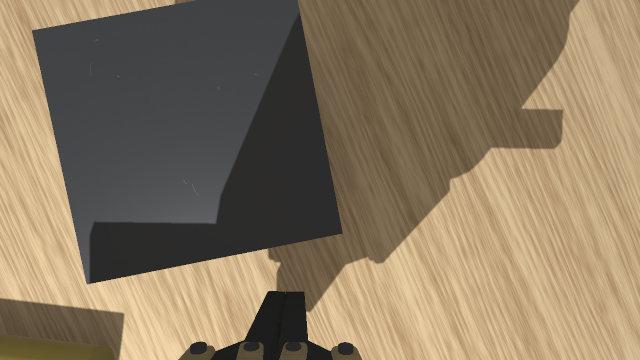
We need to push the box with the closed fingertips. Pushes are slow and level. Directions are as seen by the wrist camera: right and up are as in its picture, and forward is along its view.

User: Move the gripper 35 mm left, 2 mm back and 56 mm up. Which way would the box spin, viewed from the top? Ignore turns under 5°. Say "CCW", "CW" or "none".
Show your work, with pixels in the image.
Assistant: The push goes from [285, 312] to [204, 186].
In the image, it goes mostly up.
The center of mass is at [223, 144]. Projected to the push's height, it's at [237, 148].
The push's line passes left of the center of mass.
Pushing up, left of the center of mass, turns it clockwise.
Answer: CW
